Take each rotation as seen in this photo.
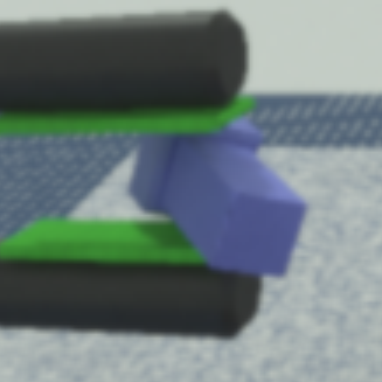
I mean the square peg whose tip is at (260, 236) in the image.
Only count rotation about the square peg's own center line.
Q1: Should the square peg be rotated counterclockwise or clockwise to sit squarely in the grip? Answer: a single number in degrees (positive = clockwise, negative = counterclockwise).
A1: -18
